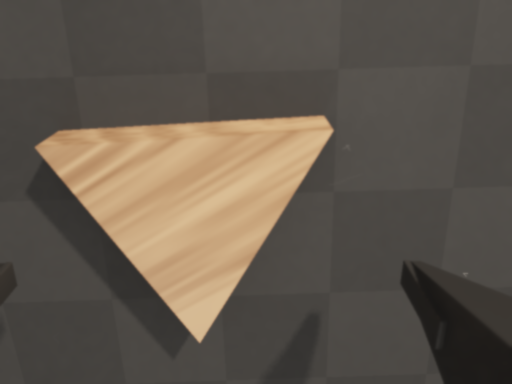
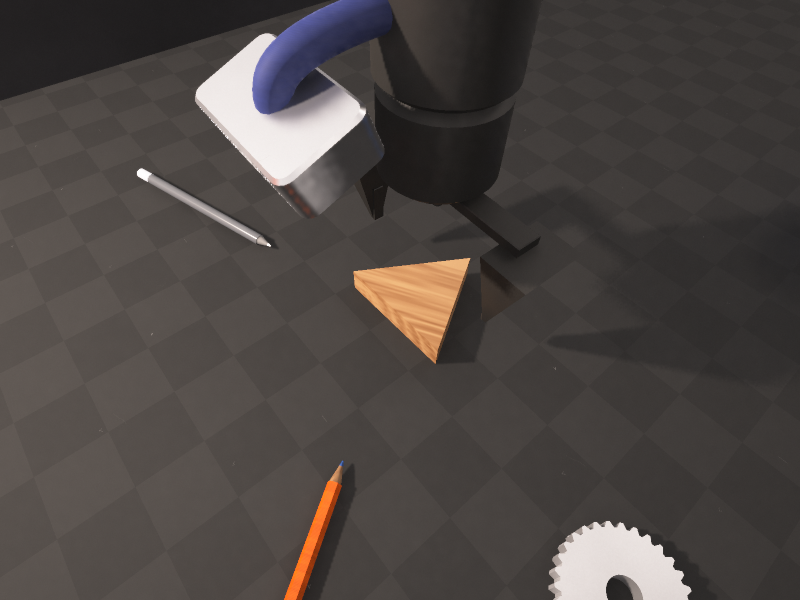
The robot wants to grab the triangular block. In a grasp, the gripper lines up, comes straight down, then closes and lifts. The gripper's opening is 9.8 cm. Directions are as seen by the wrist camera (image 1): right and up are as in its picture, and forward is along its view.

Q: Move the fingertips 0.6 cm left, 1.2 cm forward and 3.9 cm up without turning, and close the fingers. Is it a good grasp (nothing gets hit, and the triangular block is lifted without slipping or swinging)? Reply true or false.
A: true

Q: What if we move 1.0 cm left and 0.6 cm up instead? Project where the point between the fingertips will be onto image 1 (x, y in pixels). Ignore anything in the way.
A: (169, 247)

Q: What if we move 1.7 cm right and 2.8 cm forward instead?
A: (271, 256)

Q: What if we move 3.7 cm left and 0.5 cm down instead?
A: (64, 292)
